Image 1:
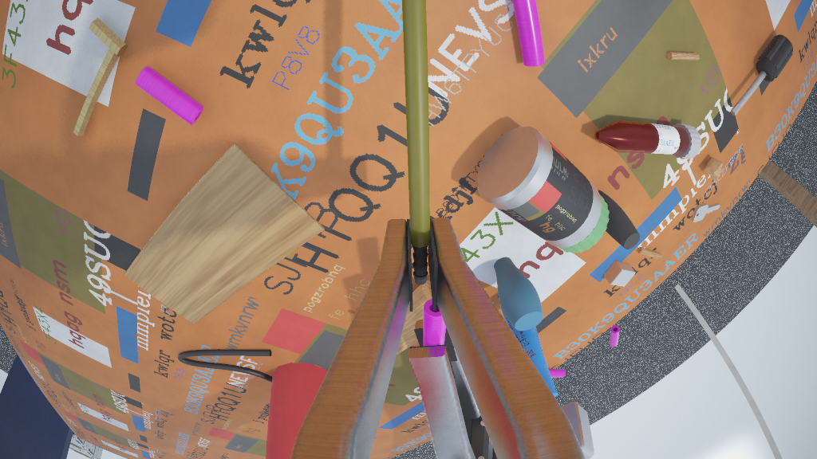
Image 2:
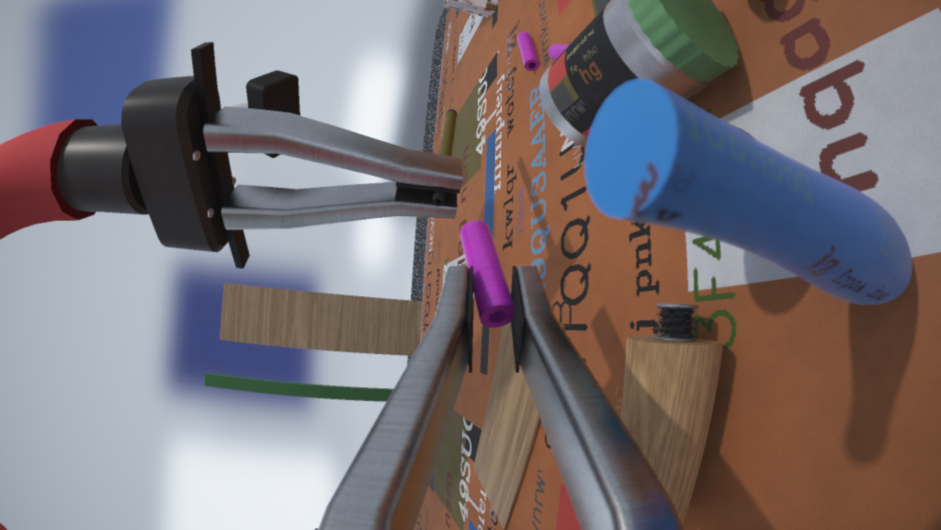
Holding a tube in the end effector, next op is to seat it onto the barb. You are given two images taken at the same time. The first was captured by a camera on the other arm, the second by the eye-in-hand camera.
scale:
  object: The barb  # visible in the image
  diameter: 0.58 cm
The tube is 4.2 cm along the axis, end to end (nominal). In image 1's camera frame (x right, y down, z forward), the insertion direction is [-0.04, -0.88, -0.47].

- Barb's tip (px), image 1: [420, 281]
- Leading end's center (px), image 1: [435, 307]
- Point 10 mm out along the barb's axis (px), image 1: [420, 300]
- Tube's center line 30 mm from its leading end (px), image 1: [434, 340]
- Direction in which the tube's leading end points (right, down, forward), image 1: [-0.04, -0.77, -0.63]
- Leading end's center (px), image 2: [474, 231]
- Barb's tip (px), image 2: [438, 201]
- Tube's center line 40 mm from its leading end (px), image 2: [496, 311]
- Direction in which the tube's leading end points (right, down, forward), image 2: [-0.16, -0.70, 0.69]
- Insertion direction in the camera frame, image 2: [0.03, -0.69, 0.72]
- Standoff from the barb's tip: 27.9 mm
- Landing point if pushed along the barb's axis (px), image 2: [475, 193]
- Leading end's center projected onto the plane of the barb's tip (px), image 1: [436, 259]
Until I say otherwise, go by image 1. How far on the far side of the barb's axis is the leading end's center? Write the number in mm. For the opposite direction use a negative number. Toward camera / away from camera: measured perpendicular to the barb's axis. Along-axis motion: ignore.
+16.3
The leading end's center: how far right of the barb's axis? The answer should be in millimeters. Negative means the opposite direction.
+6.6
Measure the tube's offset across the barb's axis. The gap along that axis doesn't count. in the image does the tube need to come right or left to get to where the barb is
left
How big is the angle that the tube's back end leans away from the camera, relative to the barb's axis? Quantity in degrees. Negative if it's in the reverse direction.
+11
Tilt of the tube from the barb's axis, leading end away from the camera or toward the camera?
Toward
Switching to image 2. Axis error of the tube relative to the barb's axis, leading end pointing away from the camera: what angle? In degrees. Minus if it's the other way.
-1
